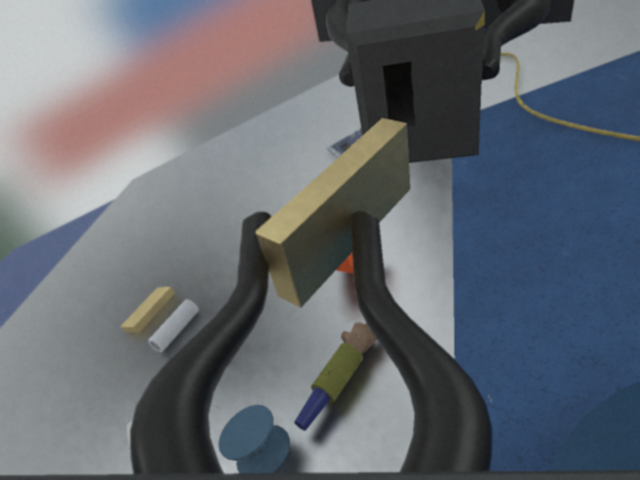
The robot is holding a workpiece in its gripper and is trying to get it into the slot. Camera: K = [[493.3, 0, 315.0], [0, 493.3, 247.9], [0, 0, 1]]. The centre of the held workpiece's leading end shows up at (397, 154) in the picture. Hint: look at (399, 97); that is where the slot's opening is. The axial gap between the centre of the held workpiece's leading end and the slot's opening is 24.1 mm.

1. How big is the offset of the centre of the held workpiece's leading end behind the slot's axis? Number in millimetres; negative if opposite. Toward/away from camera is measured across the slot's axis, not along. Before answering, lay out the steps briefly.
Tip at (397, 154), slot at (399, 97)
Gap along the axis ≈ 24.1 mm
Pushed straight in, it lands at (394, 103)
Its miss has a component of 5.4 px away from the viewer
Scale that way ≈ 3.18 px/mm
Offset = 5.4 / 3.18 = 1.7 mm
Answer: 1.7
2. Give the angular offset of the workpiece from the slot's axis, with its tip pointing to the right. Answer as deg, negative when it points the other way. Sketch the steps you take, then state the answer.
Tip at (397, 154)
30 mm back along its center line: (325, 225)
If it were straight, that would be at (402, 241)
The difference has a component of 76.8 px to the left
At about 4.68 px/mm, that's 76.8 / 4.68 = 16.4 mm
Its back end leans asin(16.4 / 30) = 33° that way, so its tip points to the right
Answer: 33
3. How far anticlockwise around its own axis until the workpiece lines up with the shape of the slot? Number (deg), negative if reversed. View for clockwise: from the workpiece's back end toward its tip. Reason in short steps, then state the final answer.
Across its tip, its midline runs from (385, 151) to (409, 157)
Matched to the slot, that would run from (385, 151) to (409, 157)
So it's rolled about 0°
Answer: 0
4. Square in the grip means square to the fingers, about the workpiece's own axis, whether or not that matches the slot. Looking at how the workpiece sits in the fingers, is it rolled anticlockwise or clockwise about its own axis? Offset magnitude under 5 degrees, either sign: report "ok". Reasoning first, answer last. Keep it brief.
Across its tip, its midline runs from (385, 151) to (409, 157)
Square in the fingers, that would run from (385, 149) to (409, 160)
So it's rolled about 13° anticlockwise
Answer: Anticlockwise
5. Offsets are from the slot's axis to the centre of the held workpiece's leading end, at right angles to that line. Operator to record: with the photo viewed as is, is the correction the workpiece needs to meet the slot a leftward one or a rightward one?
Rightward
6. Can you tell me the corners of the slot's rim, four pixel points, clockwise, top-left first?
(382, 65), (411, 61), (415, 125), (389, 129)
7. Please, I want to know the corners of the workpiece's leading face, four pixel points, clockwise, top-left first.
(382, 117), (407, 122), (410, 188), (388, 182)
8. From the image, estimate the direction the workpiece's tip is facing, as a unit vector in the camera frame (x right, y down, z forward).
[0.61, -0.62, 0.50]
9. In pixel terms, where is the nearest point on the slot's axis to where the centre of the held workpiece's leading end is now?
(403, 148)
